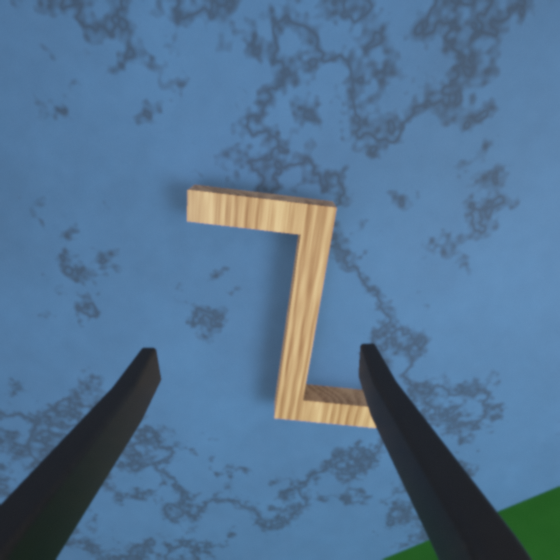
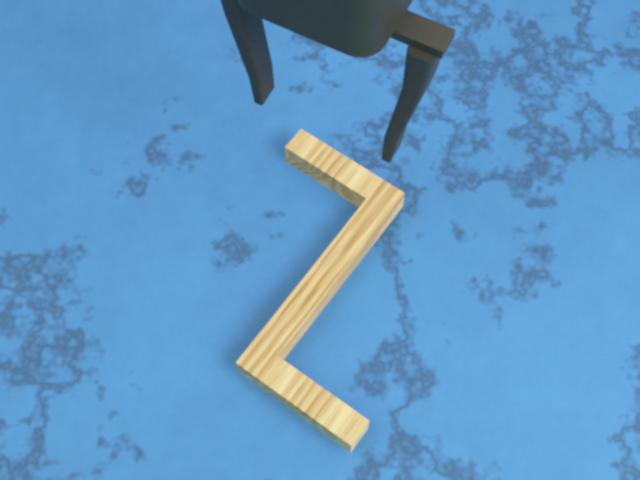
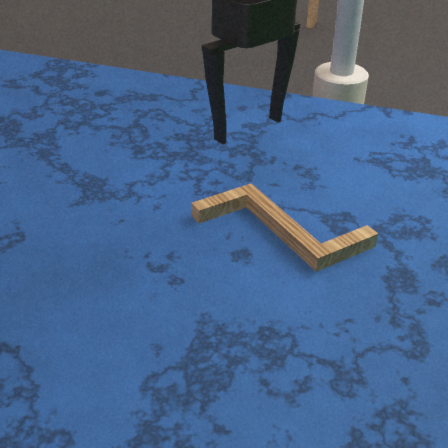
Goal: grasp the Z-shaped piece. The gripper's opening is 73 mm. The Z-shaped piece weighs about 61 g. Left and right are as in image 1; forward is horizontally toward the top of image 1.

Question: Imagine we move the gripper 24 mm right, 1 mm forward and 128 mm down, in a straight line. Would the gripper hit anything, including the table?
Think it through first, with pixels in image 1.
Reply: Path of the gripper's tip: [258, 363] to [304, 250]
Height above the table: 122 mm to -6 mm
After 124 mm, a finger hits the table at [360, 241].
Answer: Yes.

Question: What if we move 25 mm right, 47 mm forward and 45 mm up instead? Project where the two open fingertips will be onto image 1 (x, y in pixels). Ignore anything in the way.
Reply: [190, 302] and [536, 295]

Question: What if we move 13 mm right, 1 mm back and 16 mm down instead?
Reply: [202, 344] and [383, 340]
